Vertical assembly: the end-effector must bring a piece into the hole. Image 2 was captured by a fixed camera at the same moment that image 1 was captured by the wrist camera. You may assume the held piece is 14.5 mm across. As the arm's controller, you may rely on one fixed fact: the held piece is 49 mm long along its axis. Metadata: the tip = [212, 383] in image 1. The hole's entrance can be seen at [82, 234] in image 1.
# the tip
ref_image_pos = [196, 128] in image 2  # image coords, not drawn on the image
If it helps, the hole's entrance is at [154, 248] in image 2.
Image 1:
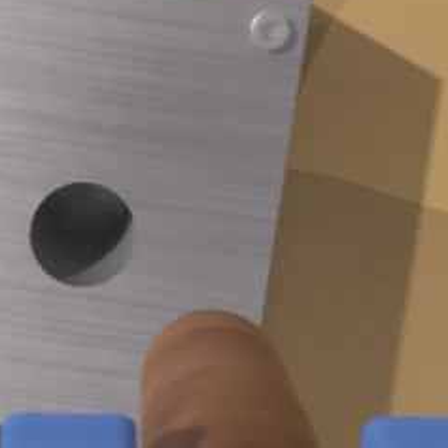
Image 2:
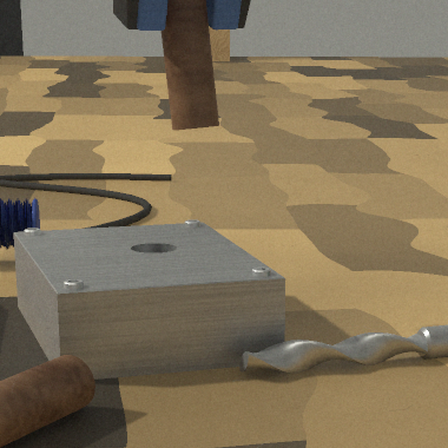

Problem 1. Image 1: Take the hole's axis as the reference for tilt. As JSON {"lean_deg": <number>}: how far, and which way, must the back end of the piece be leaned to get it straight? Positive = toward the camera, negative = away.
{"lean_deg": -8}
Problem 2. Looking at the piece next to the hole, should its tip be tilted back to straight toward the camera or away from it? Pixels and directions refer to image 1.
Its tip should be tilted back toward the camera.
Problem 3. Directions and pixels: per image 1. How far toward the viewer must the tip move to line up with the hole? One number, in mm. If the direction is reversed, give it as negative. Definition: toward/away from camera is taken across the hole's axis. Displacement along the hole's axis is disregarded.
4.8
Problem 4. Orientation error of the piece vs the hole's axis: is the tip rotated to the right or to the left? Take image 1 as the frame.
Right
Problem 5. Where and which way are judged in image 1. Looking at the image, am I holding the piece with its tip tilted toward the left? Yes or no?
No
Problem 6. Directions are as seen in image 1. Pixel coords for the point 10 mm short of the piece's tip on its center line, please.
[221, 420]
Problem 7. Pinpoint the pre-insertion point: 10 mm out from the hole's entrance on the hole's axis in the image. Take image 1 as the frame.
[82, 260]
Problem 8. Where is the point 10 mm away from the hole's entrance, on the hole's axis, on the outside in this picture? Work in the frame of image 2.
[153, 216]
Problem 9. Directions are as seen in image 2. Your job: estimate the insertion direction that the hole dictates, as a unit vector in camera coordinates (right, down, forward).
[-0.01, 0.94, 0.34]
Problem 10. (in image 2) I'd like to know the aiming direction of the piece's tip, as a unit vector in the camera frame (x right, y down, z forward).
[0.10, 0.97, 0.24]
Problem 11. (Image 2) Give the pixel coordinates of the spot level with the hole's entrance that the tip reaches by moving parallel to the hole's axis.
[197, 246]
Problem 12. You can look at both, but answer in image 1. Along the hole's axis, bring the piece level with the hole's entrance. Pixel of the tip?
[179, 257]
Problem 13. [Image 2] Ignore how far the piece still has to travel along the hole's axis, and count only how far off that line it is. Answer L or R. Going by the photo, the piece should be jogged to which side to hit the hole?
L
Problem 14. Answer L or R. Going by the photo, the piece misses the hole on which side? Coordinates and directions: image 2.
R
